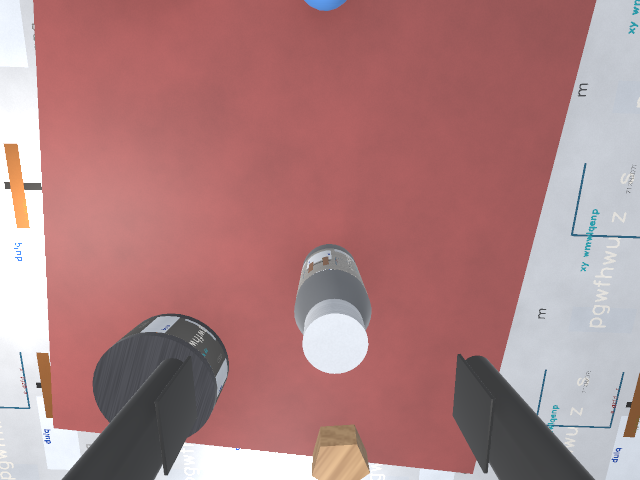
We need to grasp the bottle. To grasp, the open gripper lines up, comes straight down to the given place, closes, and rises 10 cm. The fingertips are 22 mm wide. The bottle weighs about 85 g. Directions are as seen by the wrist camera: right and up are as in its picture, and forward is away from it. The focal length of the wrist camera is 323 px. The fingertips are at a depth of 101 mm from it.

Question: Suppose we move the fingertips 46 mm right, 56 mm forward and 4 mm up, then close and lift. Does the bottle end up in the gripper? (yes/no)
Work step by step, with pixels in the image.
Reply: Open fingertips: (333, 325) and (500, 323)
Their height above the table: 88 mm
Way in: a finger hits the bottle at (332, 369).
Answer: no

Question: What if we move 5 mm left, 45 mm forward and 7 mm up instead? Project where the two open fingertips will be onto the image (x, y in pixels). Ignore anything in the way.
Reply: (221, 326) and (401, 325)

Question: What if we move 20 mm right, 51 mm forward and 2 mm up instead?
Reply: (279, 334) and (452, 333)
